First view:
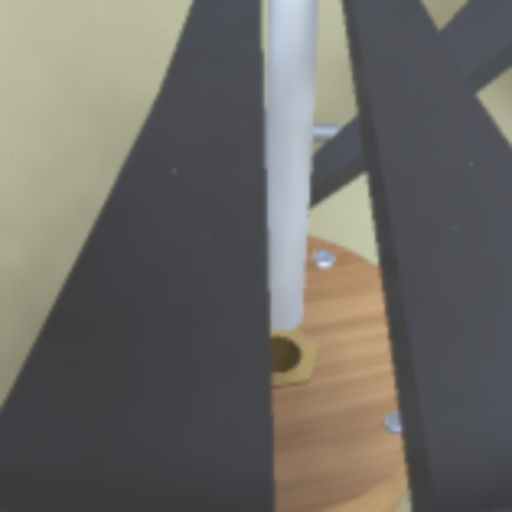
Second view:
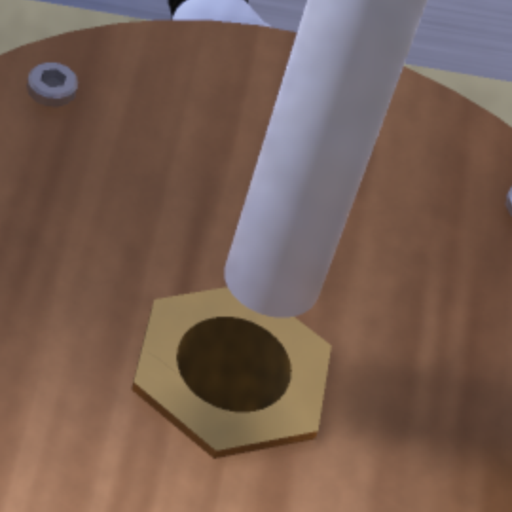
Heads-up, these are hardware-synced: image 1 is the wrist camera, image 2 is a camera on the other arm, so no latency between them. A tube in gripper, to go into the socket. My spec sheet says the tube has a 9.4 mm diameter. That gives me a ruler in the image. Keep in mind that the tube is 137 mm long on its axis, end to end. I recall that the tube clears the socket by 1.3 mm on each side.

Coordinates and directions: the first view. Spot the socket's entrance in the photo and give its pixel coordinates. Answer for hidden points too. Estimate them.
(277, 354)

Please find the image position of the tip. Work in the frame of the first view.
(282, 316)

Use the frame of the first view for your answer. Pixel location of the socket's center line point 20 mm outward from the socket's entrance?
(284, 306)

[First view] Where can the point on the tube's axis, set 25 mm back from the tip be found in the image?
(284, 249)

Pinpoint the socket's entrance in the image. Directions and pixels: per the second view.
(234, 363)

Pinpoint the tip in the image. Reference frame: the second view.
(272, 279)

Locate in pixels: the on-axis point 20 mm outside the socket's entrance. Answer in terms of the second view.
(271, 240)

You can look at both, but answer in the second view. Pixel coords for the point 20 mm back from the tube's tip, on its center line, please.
(321, 133)

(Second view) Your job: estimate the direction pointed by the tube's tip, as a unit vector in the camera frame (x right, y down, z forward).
[-0.12, 0.74, 0.66]

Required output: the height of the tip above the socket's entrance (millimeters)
14.7

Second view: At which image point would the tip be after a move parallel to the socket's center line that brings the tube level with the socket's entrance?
(244, 368)

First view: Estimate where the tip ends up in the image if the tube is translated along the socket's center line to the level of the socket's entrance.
(277, 350)

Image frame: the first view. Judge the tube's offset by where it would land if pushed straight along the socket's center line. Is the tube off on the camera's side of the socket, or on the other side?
the other side

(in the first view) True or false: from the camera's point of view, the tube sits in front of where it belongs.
False

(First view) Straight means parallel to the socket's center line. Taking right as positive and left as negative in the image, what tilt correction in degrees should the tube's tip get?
-4°

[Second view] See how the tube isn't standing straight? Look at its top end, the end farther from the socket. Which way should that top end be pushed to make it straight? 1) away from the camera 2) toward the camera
2

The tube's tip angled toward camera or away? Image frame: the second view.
toward

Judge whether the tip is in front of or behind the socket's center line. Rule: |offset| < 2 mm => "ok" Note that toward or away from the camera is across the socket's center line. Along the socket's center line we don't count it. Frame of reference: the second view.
ok
